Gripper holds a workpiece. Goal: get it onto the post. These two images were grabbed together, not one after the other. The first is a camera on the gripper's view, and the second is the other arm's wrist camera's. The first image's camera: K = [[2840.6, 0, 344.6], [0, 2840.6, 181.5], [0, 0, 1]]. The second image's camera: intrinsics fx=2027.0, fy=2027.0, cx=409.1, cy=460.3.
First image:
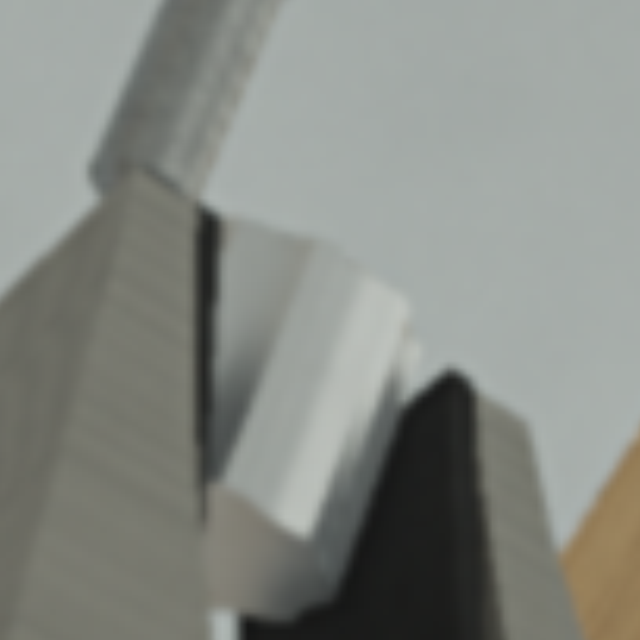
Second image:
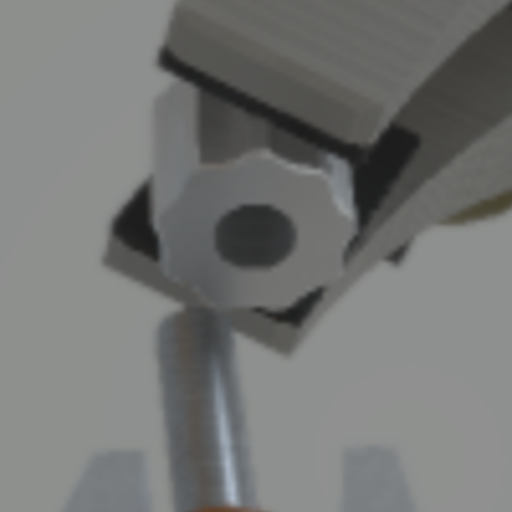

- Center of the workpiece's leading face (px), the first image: [283, 299]
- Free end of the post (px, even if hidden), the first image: [131, 212]
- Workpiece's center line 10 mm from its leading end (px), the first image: [222, 457]
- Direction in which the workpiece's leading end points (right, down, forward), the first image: [0.31, -0.79, 0.52]
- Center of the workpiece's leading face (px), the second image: [255, 237]
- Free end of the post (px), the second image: [192, 323]
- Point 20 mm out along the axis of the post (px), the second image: [172, 161]
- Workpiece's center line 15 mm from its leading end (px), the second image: [247, 123]
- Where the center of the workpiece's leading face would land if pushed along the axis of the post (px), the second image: [256, 244]
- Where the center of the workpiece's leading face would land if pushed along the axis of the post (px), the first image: [288, 286]

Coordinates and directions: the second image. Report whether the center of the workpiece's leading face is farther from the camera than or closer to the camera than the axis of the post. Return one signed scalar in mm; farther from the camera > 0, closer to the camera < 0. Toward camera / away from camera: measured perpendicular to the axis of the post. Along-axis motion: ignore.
-7.4

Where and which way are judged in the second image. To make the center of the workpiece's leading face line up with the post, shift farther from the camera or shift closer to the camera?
Farther

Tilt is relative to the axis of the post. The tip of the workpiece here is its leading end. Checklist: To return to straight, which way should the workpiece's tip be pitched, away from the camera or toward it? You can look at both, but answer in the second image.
The tip should be pitched 3.8° away from the camera.

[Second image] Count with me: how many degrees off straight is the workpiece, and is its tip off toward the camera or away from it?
3.8 degrees, toward the camera.

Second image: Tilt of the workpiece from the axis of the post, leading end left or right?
Left

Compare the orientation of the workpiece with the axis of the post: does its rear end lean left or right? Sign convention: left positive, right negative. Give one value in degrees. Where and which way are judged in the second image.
-3.4
